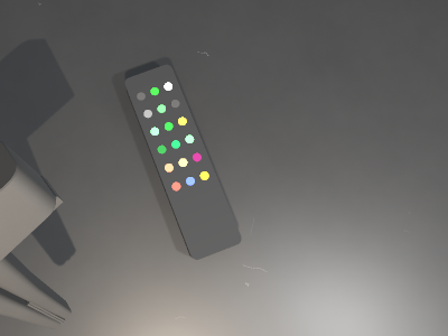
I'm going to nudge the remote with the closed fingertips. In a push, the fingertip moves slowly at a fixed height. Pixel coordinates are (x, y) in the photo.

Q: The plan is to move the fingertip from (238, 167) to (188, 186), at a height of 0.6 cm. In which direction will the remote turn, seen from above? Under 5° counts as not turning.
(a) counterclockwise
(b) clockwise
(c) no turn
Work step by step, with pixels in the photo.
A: In the photo, it goes mostly left.
The center of mass is at (180, 160).
The push's line passes below the center of mass.
Pushing left, below the center of mass, turns it clockwise.
Answer: b
